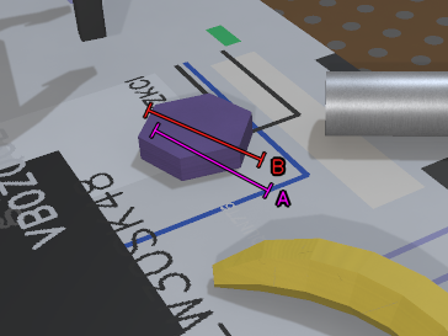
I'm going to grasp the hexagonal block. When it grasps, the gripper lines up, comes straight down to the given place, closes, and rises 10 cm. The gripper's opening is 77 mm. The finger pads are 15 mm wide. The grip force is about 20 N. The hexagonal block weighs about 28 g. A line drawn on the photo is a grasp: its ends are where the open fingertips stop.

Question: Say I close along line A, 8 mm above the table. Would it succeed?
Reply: No
